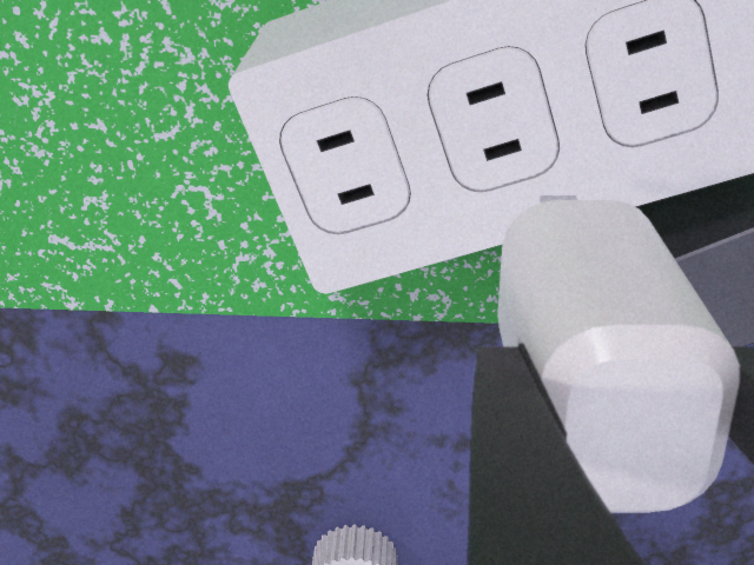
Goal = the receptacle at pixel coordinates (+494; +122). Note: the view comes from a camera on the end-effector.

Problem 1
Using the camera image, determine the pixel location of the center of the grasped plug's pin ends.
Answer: (553, 230)

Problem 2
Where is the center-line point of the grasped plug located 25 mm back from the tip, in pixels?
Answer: (580, 295)

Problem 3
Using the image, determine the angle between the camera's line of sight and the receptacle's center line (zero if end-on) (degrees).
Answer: 19

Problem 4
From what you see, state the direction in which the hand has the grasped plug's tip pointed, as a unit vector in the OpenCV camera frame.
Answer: [0.00, -0.46, 0.89]

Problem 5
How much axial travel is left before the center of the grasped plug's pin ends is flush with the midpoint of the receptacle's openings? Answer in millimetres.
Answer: 30.1 mm

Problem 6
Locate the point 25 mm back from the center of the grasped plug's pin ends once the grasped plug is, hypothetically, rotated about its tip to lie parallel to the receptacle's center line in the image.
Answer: (572, 298)

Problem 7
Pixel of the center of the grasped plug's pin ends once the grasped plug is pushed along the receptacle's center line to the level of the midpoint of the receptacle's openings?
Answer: (536, 169)

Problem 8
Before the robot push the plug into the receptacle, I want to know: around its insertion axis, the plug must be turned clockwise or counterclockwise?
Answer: Counterclockwise

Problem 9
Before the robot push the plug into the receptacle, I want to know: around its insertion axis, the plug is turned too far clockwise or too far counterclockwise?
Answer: Too far clockwise

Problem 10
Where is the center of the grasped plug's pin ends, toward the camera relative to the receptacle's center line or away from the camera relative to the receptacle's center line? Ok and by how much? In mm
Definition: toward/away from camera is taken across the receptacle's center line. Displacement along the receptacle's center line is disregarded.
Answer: 12.6 mm away

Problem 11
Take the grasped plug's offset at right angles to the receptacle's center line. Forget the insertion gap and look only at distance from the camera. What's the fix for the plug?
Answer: Move it toward the camera.

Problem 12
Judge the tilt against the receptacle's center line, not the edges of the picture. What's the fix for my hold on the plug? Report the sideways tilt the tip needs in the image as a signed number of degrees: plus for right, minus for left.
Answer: 3°

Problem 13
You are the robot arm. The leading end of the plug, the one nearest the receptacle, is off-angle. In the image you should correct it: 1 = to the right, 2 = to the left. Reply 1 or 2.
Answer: 1

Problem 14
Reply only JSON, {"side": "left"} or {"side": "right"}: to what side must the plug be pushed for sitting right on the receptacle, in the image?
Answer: {"side": "left"}

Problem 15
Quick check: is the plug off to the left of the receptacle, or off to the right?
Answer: It's off to the right.

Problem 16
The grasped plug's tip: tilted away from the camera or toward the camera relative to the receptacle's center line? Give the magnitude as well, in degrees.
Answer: 0°
